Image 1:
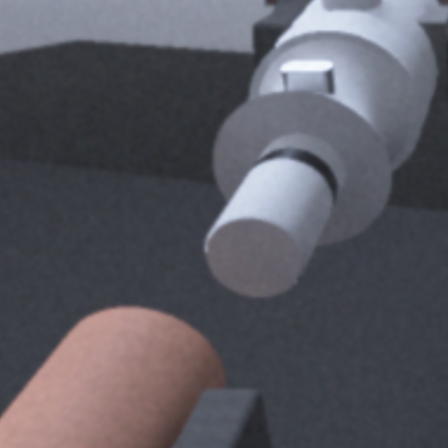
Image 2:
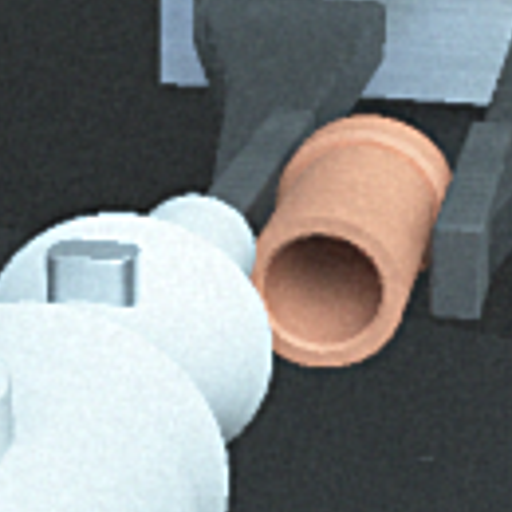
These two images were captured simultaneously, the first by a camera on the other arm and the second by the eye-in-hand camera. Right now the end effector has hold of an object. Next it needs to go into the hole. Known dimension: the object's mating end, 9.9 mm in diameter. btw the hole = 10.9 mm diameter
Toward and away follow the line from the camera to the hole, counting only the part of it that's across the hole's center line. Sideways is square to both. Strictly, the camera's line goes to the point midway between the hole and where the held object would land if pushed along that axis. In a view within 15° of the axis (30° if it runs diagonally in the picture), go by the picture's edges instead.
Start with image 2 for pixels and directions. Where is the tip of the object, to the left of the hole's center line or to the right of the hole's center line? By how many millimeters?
Left, 11.2 mm

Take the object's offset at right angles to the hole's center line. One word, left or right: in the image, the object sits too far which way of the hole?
left

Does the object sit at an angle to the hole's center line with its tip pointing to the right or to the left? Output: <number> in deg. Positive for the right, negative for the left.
-1

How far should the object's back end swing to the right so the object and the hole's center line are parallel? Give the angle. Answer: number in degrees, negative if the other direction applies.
-1

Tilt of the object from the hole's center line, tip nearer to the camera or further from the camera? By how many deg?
0°
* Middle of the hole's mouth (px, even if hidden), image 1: (144, 372)
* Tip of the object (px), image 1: (254, 258)
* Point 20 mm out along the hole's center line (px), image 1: (224, 249)
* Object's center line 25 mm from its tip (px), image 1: (319, 141)
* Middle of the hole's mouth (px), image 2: (321, 293)
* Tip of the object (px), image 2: (198, 247)
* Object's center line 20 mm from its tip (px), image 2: (117, 363)
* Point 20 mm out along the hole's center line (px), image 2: (264, 407)
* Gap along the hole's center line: 7.7 mm
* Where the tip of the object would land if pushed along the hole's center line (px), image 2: (225, 211)
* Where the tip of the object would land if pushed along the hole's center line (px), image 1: (224, 308)

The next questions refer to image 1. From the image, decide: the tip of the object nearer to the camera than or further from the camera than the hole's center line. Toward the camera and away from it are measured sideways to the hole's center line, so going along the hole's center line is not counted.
Nearer

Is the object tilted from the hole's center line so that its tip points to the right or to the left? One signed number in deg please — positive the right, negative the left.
1
